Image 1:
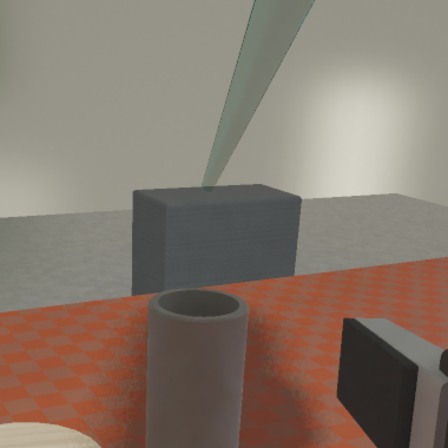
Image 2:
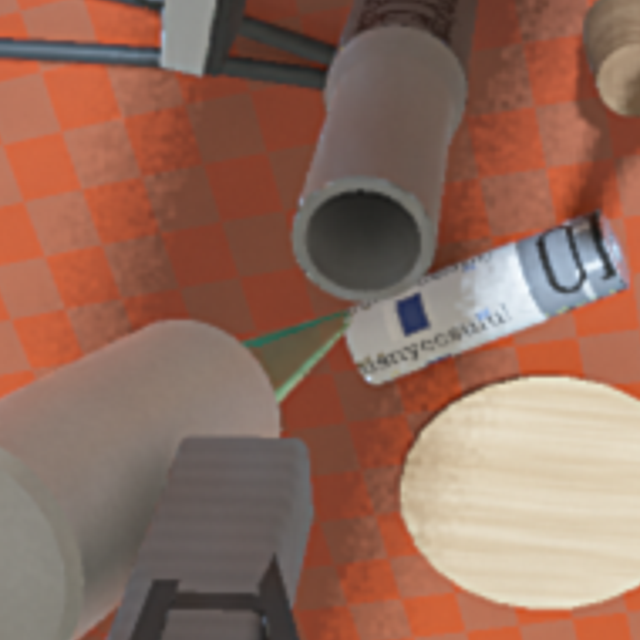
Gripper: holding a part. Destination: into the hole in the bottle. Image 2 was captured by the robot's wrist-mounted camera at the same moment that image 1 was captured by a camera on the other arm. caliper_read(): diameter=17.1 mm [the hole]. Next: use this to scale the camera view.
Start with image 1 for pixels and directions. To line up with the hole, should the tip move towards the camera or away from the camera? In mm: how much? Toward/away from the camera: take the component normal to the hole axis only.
Away, 1.2 mm
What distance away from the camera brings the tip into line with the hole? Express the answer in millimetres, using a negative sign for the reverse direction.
1.2
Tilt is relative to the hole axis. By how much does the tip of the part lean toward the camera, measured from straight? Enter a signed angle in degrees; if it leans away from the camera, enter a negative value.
-14.2°
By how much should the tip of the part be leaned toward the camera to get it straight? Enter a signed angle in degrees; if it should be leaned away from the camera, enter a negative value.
14.2°
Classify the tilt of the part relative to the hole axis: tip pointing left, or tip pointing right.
Left
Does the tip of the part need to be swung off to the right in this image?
Yes.
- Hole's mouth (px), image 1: (198, 302)
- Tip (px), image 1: (206, 188)
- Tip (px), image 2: (343, 319)
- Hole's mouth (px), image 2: (363, 241)
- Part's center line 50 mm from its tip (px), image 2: (176, 424)
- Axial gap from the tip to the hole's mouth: 23.9 mm
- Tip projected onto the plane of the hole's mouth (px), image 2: (362, 233)
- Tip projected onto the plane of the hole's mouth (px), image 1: (200, 304)
